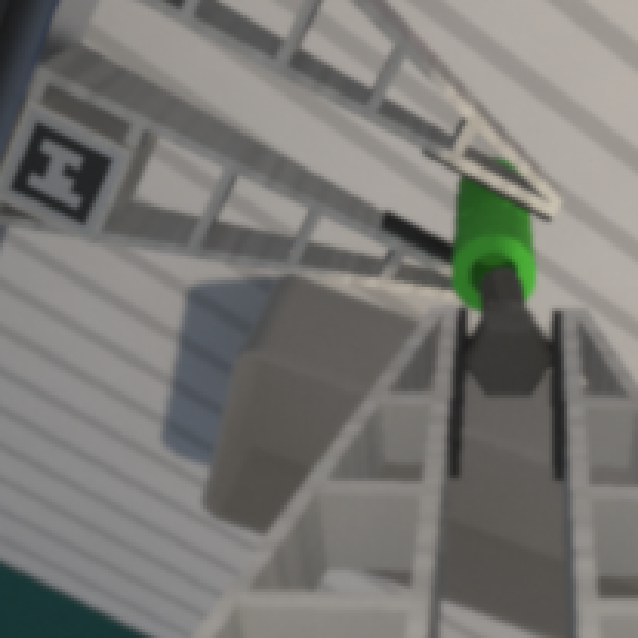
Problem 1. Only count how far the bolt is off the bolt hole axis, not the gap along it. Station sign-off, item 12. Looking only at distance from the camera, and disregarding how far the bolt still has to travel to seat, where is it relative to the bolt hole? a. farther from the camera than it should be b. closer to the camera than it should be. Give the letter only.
b
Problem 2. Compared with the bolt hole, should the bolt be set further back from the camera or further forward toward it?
Further back
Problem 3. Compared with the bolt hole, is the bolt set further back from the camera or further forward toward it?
Further forward
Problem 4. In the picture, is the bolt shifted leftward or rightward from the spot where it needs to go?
It's shifted rightward.
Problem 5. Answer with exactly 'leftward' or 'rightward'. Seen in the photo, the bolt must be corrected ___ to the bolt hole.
leftward
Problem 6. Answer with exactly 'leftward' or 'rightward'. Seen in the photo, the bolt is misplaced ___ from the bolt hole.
rightward
